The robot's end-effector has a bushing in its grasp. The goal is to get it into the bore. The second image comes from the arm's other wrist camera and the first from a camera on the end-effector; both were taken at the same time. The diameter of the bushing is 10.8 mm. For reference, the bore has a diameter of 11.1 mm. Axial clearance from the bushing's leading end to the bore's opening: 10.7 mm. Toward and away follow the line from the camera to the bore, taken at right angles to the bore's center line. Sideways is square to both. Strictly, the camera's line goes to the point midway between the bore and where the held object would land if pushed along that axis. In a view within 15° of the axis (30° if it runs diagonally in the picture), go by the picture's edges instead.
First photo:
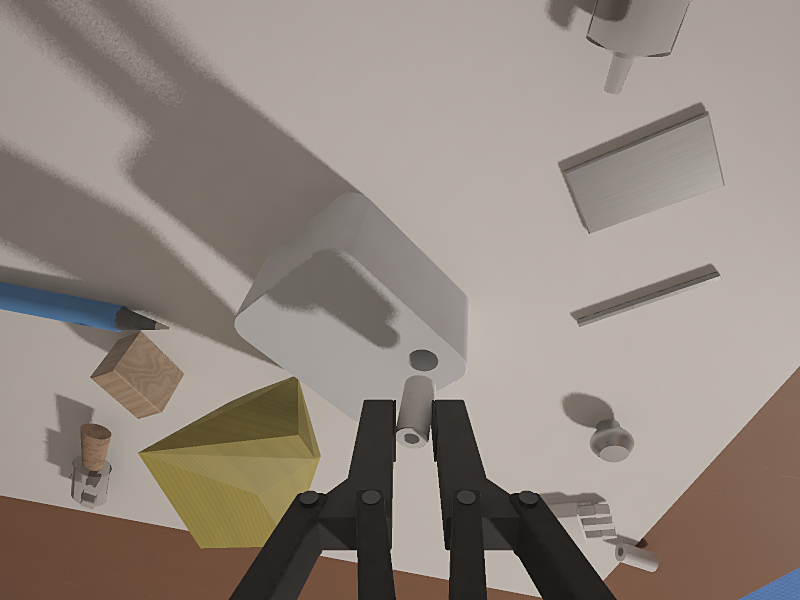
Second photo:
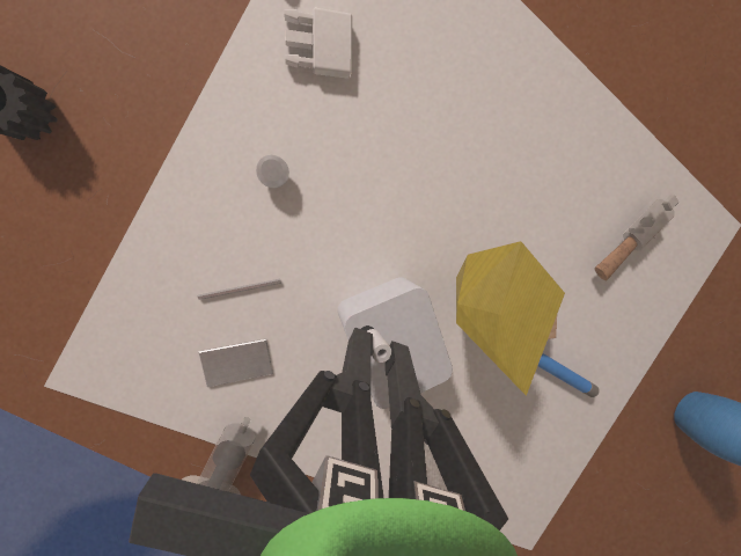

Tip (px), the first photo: (420, 386)
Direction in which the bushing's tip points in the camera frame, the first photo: [0.16, -0.62, 0.77]
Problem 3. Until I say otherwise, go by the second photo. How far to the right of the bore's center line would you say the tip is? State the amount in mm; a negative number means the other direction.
1.2
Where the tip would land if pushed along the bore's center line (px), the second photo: (368, 331)
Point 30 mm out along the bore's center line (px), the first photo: (414, 428)
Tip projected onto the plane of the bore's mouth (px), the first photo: (422, 363)
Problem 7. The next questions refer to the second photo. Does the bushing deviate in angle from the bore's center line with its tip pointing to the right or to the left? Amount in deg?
Left, 1°
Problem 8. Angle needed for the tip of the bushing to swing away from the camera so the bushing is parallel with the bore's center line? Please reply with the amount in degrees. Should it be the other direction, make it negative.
2
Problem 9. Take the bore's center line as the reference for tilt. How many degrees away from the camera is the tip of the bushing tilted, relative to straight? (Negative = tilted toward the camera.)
-2°
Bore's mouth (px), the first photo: (422, 360)
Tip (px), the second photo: (371, 337)
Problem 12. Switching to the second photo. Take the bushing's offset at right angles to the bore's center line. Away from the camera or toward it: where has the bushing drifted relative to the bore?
Toward it
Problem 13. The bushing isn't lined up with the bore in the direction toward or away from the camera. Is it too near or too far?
Too near
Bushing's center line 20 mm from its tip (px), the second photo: (381, 351)
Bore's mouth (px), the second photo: (367, 333)
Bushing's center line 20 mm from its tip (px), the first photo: (412, 433)
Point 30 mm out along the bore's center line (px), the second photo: (378, 353)
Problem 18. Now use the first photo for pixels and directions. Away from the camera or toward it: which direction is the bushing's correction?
Toward the camera.
